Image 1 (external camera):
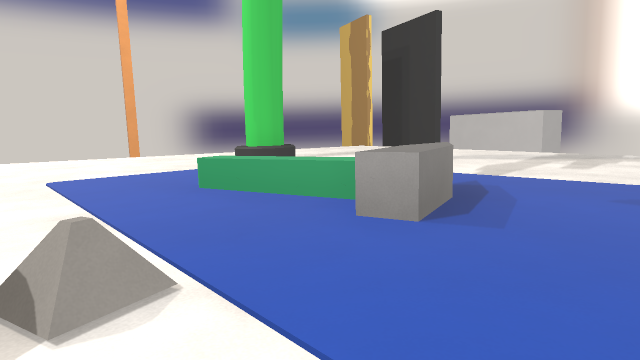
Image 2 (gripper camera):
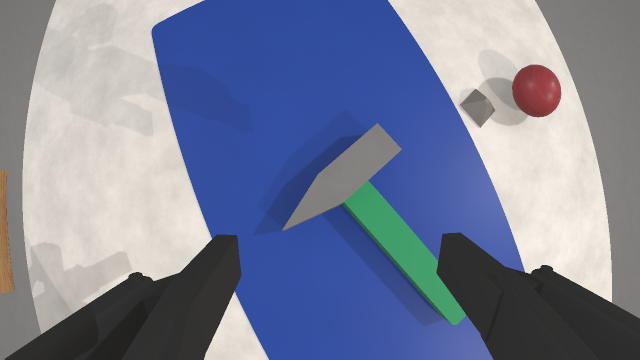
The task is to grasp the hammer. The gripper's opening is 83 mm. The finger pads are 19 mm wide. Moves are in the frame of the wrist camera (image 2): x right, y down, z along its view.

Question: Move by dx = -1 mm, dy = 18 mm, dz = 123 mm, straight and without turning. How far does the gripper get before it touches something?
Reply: About 115 mm
